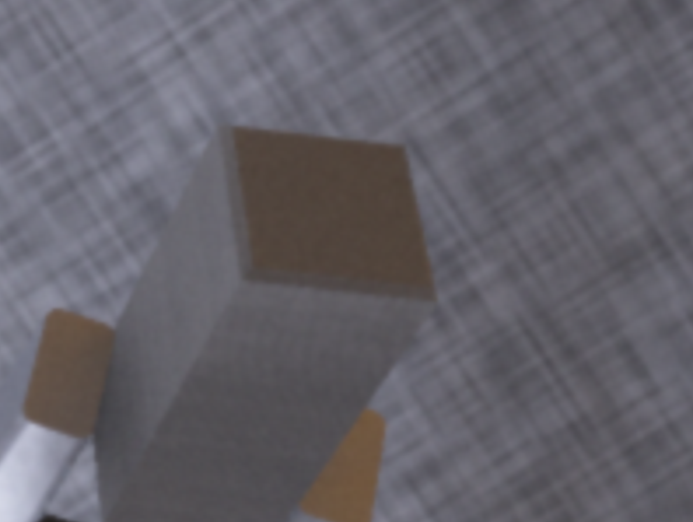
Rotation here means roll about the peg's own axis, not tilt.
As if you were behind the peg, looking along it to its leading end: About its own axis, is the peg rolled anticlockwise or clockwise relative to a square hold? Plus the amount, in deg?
clockwise, 15°
